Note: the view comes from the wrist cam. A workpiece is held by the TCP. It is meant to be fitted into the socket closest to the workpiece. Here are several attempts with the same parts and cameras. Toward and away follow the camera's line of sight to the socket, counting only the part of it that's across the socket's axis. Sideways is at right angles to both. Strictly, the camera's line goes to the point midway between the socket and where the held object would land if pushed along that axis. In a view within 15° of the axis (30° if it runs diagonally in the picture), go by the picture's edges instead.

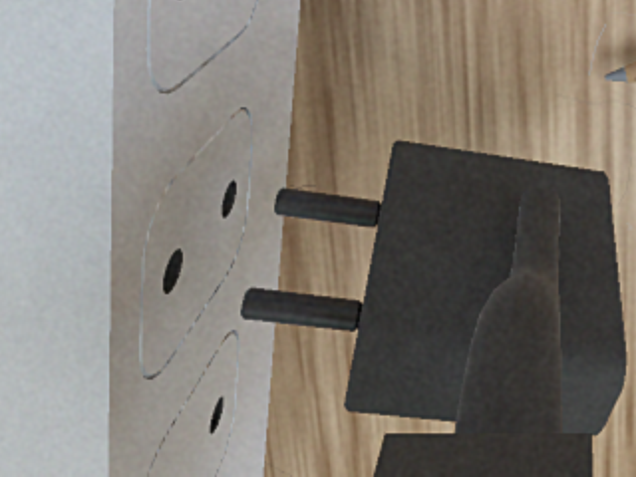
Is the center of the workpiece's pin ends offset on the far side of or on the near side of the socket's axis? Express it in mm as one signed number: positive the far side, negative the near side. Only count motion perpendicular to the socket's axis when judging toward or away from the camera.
+5.1

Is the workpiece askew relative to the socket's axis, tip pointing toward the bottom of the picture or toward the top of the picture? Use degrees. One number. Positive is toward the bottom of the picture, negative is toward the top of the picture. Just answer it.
+1

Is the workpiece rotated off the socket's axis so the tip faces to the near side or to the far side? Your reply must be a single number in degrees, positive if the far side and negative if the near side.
-8

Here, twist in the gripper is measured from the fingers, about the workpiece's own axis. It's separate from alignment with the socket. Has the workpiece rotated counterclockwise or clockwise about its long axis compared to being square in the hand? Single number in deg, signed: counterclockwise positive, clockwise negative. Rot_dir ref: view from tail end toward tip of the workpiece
+18

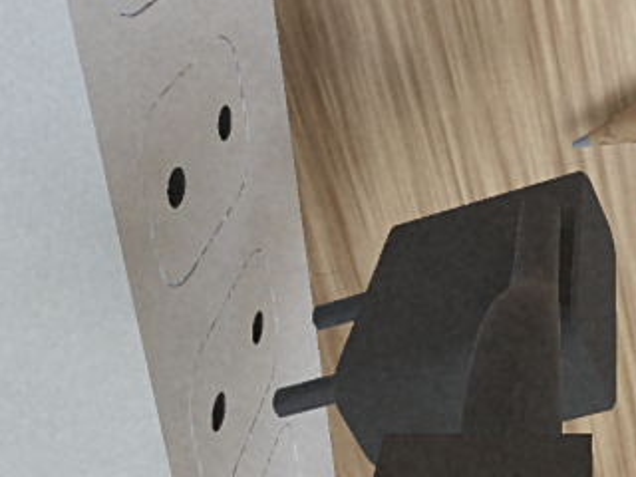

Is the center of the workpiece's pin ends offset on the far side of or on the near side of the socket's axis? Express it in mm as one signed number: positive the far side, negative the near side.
-3.3

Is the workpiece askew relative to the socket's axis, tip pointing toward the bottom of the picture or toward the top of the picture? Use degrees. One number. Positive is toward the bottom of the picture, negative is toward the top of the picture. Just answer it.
+12

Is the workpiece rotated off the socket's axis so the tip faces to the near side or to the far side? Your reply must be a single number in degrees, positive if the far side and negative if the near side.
+16

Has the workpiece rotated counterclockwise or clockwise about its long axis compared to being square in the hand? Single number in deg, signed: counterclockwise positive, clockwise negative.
+4

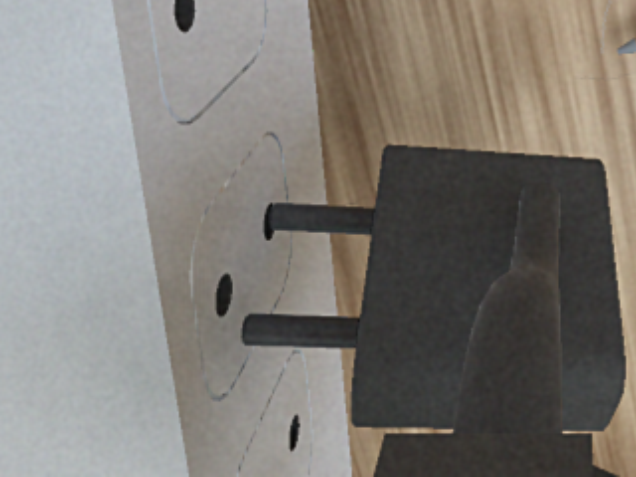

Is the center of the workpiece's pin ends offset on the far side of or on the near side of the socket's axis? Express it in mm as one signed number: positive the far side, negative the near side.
+1.4

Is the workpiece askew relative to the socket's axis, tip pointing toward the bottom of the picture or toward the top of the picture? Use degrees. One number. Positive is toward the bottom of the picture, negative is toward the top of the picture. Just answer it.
-3

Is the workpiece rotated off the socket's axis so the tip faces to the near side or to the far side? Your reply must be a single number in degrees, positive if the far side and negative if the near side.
-10

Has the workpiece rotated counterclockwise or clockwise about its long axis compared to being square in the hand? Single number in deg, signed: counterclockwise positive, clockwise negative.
+25

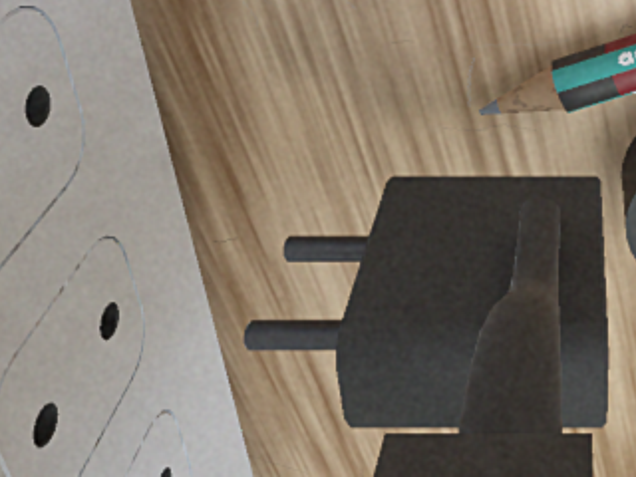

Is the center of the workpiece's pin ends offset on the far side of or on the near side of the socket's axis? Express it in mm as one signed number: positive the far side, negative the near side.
+1.3

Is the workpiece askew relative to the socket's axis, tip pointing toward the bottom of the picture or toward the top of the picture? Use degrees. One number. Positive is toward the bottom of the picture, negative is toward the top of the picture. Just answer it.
0

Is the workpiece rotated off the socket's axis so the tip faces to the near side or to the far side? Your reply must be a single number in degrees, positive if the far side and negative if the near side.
0

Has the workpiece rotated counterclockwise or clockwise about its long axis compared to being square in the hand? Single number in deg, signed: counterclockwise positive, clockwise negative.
+8

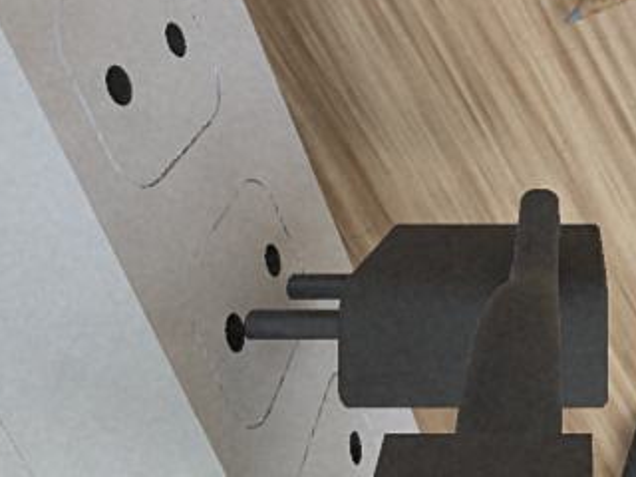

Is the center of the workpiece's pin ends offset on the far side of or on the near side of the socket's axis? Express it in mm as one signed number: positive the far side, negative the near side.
-0.3

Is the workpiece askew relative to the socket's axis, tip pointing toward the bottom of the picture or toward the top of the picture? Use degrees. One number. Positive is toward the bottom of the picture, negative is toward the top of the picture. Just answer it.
-14

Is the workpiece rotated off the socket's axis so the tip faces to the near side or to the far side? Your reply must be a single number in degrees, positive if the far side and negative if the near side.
-6

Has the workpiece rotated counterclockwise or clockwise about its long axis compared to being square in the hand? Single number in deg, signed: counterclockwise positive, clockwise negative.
-19

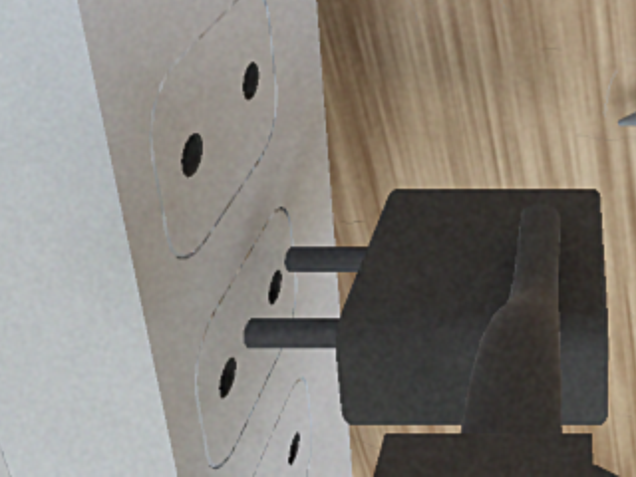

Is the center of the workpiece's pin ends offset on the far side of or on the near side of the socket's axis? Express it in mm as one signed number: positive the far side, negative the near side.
-5.8

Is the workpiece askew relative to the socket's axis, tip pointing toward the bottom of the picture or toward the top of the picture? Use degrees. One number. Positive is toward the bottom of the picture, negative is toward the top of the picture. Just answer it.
+5

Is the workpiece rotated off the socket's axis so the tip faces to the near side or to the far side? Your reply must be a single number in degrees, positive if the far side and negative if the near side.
0

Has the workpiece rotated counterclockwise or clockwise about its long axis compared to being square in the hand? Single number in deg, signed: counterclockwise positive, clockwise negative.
0
